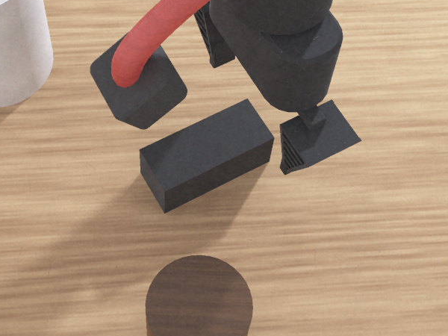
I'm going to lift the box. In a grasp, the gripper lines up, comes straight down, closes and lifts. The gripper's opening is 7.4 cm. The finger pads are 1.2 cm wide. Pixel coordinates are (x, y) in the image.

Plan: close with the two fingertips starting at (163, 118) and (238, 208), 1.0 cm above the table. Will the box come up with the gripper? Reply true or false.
true
